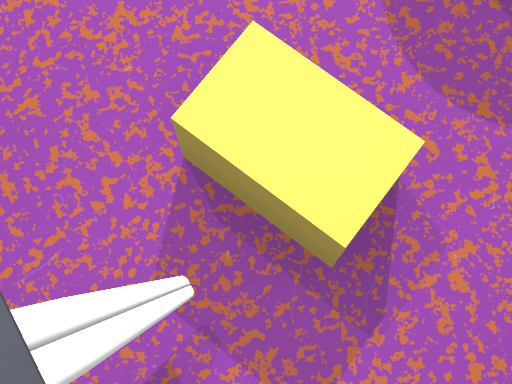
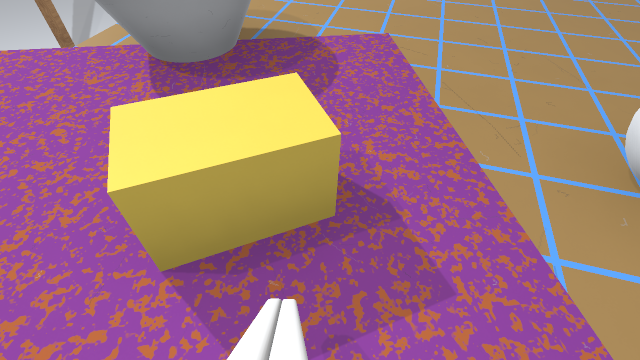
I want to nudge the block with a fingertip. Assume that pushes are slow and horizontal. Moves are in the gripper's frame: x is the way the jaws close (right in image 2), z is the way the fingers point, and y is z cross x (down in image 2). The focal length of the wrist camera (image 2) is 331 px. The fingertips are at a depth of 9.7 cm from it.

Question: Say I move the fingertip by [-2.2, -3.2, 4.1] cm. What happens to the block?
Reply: It slides along with almost no turn.
